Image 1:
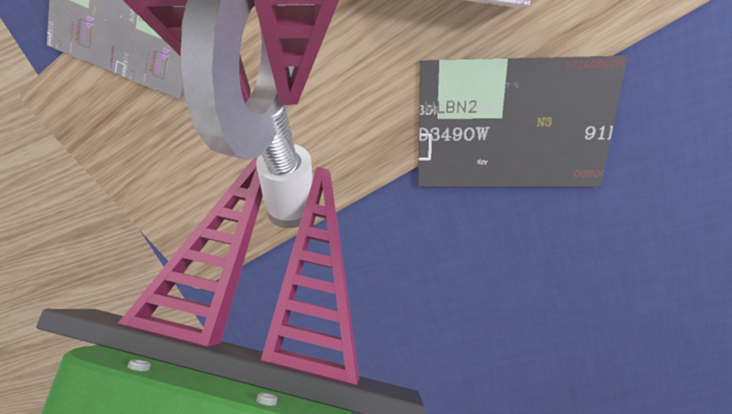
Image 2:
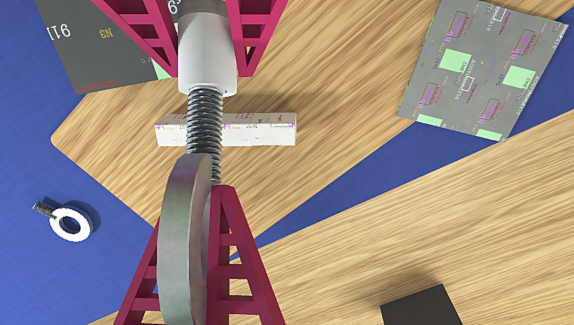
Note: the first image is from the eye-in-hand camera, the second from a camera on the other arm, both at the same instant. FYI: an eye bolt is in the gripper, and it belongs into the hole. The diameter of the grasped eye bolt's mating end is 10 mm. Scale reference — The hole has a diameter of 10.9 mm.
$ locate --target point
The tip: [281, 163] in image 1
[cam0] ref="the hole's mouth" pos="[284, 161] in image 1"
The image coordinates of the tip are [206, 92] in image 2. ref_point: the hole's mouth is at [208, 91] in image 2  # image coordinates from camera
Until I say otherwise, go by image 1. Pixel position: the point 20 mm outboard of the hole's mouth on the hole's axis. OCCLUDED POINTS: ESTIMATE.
[276, 109]

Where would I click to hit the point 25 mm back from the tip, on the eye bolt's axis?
[265, 107]

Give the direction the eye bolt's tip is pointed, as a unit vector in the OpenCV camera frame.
[-0.03, 0.48, 0.88]

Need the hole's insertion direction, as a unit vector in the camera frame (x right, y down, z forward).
[-0.07, 0.63, 0.77]

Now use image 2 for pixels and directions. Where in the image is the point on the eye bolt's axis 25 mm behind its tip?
[202, 178]

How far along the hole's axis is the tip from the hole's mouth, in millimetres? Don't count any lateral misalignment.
1.0 mm

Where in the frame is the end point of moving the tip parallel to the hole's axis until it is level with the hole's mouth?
[206, 89]

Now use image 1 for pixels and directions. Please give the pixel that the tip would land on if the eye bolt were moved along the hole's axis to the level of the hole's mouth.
[282, 165]

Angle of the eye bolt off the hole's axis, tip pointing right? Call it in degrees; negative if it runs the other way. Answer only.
4

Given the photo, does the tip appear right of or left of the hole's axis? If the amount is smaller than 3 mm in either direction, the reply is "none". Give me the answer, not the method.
none

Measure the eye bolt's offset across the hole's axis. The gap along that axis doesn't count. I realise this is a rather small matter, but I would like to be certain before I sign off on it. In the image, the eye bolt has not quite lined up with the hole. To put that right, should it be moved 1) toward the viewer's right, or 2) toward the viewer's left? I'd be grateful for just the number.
1

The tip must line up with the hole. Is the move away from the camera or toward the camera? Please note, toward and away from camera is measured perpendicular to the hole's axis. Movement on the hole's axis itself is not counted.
away

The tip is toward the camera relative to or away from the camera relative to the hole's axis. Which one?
toward

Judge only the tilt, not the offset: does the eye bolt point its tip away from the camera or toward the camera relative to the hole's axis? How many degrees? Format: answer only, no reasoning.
10 deg away

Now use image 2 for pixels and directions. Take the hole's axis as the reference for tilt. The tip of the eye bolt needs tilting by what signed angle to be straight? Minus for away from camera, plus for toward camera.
+11°

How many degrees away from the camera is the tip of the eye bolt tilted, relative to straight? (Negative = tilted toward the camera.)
11°

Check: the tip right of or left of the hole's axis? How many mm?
0.6 mm left
